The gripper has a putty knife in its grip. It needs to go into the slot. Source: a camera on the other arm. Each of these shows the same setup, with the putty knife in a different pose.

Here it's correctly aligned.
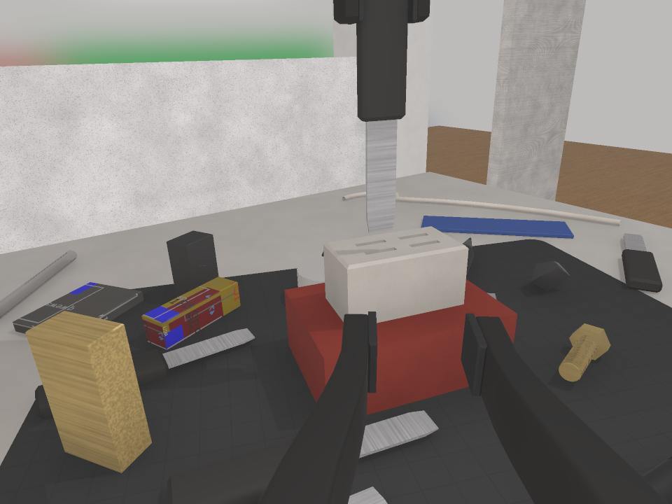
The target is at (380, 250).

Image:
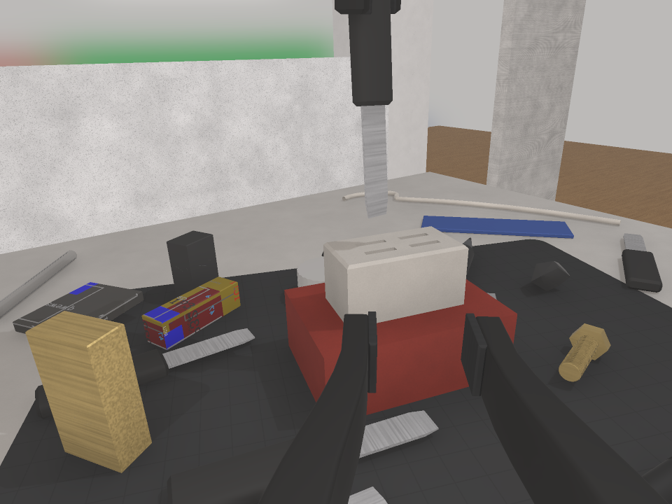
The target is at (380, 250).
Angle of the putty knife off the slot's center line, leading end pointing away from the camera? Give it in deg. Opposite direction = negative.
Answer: -6

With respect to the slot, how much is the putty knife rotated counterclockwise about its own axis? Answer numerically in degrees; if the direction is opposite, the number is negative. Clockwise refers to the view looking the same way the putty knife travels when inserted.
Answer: +22

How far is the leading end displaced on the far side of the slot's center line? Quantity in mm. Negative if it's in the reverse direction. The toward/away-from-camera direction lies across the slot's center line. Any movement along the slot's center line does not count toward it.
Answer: +8.1

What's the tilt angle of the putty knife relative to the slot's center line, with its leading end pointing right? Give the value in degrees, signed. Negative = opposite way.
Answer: +2

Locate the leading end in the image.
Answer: (377, 216)

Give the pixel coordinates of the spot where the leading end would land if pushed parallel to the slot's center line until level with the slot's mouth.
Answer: (377, 245)
